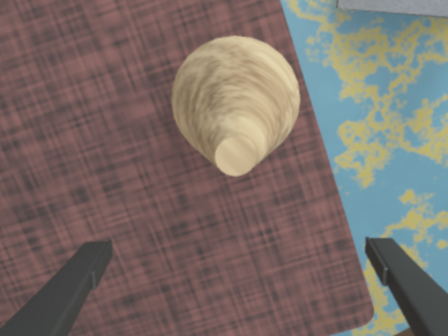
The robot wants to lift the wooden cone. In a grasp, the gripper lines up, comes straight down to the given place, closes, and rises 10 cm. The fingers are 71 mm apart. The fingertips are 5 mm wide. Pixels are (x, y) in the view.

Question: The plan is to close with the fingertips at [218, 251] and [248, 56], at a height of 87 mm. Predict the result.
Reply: It's held firmly, and lifts cleanly.
